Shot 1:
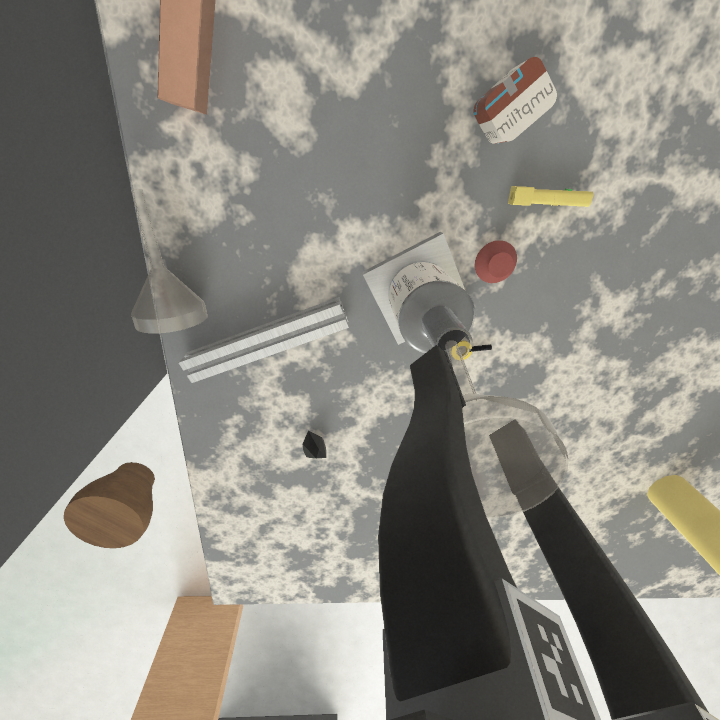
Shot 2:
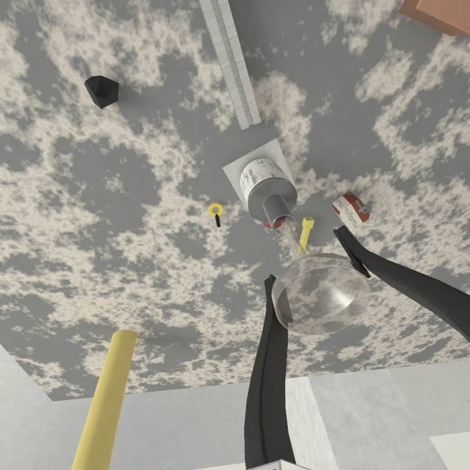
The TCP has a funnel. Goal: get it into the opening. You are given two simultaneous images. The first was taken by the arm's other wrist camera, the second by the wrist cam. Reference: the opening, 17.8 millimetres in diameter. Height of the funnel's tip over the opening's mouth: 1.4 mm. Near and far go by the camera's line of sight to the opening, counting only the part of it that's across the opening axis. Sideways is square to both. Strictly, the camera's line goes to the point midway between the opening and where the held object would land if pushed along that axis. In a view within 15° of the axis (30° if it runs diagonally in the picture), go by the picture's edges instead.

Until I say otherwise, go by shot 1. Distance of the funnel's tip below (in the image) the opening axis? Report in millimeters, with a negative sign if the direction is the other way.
-0.4

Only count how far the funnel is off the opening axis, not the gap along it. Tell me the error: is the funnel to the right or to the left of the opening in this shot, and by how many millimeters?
To the left, 1.7 millimeters

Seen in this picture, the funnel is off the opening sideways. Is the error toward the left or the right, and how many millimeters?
Toward the left, 1.7 mm

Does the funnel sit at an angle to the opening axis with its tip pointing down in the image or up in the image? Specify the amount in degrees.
up, 4°

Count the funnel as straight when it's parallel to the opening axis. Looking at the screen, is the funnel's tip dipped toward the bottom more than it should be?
No

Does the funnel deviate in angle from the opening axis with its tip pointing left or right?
right

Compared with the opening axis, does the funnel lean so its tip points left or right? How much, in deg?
right, 6°
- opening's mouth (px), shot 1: (453, 345)
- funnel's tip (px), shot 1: (451, 345)
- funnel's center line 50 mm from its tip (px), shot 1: (469, 402)
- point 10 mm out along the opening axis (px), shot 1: (459, 353)
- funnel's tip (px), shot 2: (285, 224)
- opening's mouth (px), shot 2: (284, 224)
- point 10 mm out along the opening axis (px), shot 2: (287, 231)
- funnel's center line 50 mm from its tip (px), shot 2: (302, 259)
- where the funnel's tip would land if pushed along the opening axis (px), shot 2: (284, 223)
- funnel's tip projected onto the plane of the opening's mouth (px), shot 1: (450, 344)

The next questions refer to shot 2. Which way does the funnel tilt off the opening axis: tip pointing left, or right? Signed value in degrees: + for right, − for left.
1

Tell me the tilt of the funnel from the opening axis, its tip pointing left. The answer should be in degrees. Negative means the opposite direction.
-1
